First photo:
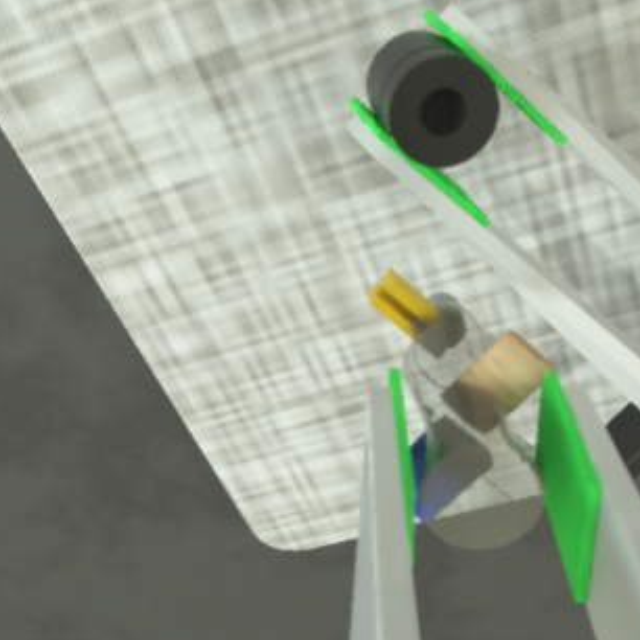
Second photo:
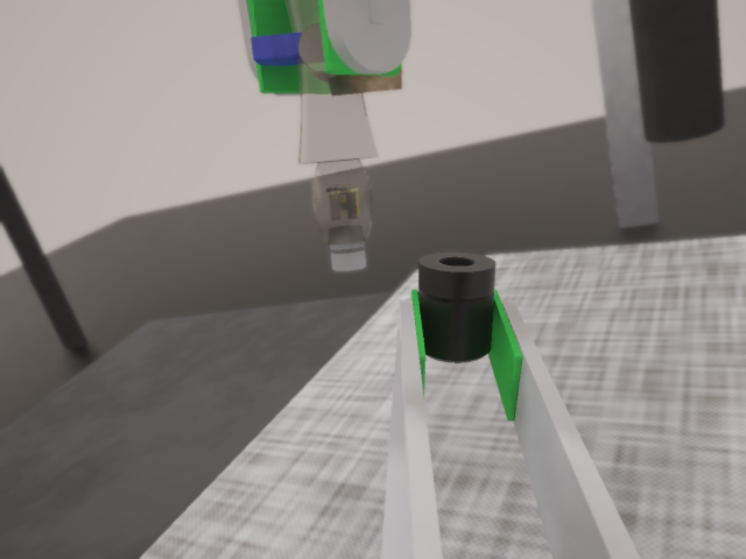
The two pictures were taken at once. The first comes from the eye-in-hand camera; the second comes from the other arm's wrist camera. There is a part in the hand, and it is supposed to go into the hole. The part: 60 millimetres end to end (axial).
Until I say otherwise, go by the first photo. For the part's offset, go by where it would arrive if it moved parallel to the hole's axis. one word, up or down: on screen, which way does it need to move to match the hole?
up

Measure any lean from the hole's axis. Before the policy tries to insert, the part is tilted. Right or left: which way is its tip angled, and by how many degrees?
Right, 8 degrees

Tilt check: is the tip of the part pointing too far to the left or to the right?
right
